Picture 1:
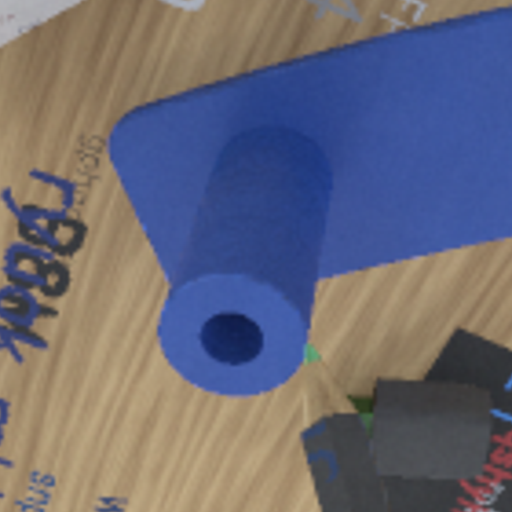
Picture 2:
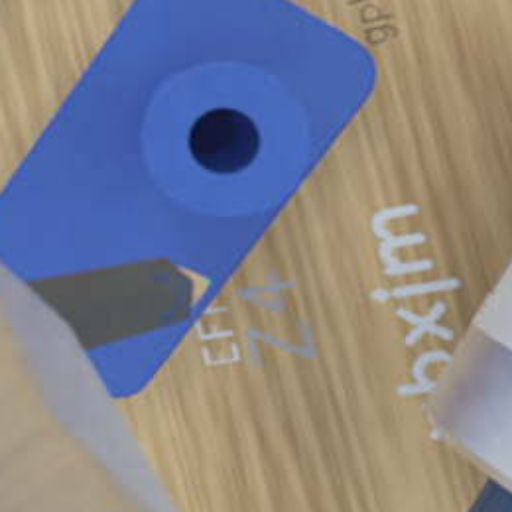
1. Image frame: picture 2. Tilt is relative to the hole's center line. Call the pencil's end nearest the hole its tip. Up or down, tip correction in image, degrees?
Up 3°
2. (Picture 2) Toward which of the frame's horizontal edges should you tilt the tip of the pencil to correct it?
Toward the top edge
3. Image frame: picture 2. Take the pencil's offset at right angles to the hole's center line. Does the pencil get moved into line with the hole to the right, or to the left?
right
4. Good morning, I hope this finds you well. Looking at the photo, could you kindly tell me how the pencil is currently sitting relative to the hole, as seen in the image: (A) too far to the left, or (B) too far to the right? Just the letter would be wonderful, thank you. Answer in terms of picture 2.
A
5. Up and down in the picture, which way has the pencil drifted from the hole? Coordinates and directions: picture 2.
Down
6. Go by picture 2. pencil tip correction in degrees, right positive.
-25
